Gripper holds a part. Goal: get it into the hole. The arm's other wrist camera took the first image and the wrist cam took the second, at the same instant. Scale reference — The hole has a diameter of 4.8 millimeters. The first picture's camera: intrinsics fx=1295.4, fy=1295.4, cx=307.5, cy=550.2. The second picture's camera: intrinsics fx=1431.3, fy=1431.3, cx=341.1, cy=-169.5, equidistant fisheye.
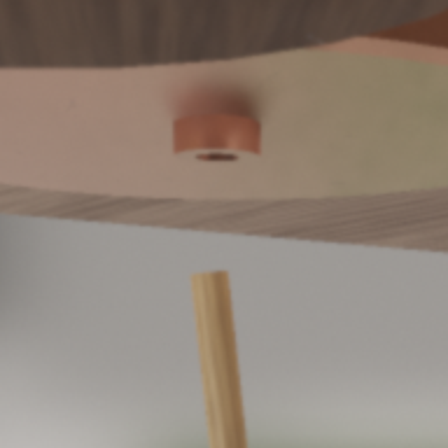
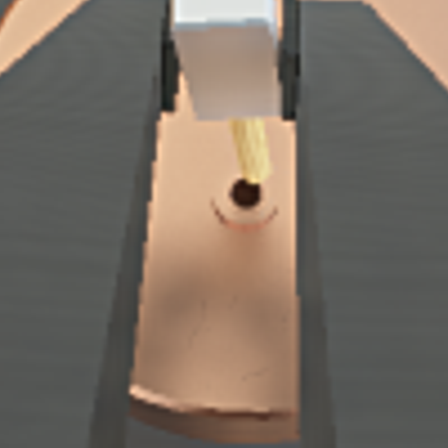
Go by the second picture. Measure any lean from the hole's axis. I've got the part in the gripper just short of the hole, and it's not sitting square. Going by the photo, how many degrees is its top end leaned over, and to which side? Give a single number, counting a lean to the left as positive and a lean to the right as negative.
6°

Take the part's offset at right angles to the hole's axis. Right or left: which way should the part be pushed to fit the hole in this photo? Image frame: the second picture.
It should be pushed to the left.

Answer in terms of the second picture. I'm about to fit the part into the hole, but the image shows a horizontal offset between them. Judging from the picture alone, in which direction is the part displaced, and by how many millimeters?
Right, 1.0 mm.
